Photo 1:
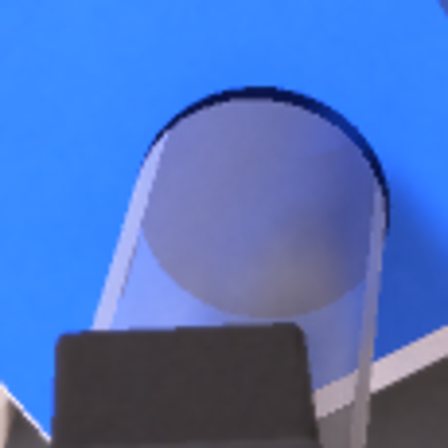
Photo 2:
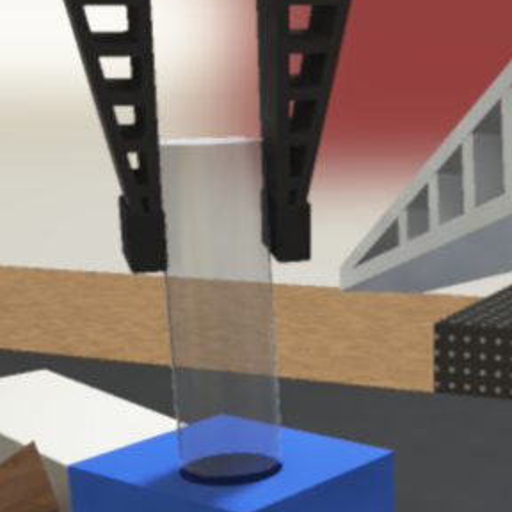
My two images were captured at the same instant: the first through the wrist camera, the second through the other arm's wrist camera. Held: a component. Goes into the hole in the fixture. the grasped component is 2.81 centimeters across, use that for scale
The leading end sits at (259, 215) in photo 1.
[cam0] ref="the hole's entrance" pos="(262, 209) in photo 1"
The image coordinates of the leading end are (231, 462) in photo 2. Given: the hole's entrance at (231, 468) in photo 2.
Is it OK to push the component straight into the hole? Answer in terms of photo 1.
Yes. It's lined up and straight, so slide it straight in.
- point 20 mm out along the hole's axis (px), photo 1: (244, 307)
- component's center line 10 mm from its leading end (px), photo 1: (250, 263)
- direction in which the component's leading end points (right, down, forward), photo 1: [0.12, -0.70, 0.71]
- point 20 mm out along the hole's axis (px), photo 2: (226, 400)
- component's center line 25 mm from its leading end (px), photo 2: (225, 375)
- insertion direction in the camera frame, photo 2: [0.02, 0.95, 0.32]
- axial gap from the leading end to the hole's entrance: 2 mm
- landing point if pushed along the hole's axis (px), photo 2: (231, 468)
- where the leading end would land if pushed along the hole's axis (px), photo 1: (261, 207)
